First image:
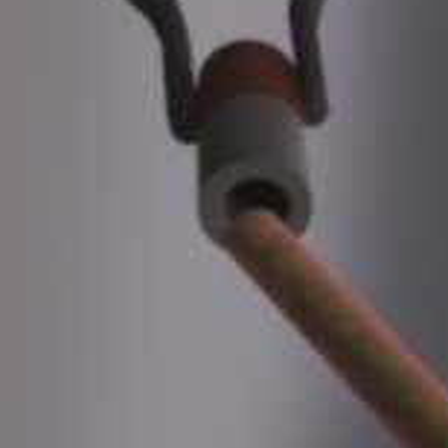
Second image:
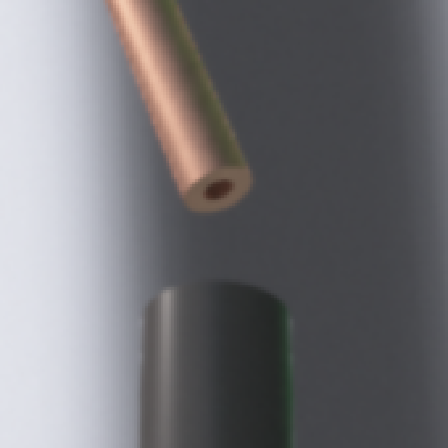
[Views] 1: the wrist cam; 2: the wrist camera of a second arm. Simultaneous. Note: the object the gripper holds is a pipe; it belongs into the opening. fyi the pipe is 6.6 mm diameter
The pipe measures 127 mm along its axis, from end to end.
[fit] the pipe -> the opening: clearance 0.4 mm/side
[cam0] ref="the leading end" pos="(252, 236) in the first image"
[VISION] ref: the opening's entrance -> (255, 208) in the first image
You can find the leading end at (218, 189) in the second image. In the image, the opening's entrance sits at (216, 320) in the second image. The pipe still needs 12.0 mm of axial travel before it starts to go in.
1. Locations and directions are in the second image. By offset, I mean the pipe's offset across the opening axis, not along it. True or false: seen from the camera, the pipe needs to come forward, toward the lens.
False
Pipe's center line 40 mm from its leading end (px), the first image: (402, 394)
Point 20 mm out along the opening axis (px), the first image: (260, 290)
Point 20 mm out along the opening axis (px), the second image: (216, 136)
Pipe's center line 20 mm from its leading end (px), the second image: (152, 31)
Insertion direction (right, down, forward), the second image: [0.00, 0.74, -0.68]
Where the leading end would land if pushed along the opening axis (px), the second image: (218, 304)
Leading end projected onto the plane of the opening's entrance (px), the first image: (250, 189)
